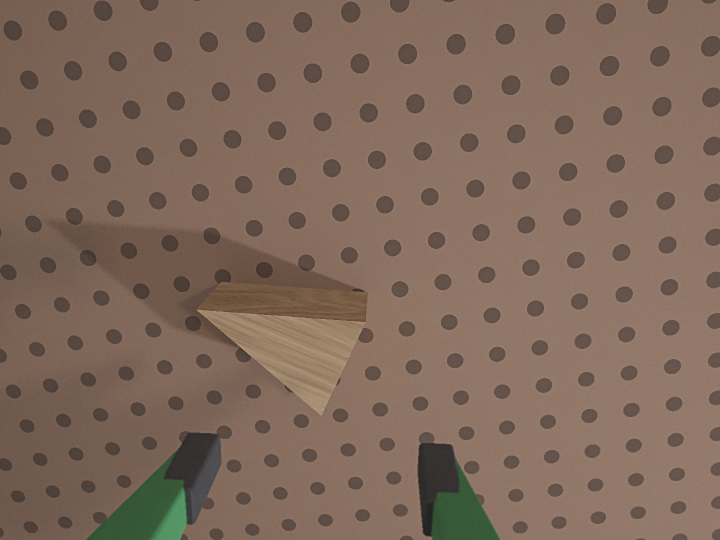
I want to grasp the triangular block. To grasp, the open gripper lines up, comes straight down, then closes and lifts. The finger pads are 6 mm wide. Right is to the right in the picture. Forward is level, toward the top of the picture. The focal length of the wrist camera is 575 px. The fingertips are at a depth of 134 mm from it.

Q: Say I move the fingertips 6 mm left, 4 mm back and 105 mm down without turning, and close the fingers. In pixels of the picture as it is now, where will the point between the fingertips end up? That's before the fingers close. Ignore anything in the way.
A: (333, 309)

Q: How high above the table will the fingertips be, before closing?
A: 11 mm

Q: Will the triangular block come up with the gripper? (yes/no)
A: no

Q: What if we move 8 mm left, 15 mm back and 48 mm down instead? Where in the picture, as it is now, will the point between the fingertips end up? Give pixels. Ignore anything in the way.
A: (310, 406)

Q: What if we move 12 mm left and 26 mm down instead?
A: (285, 397)

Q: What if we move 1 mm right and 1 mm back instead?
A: (322, 456)
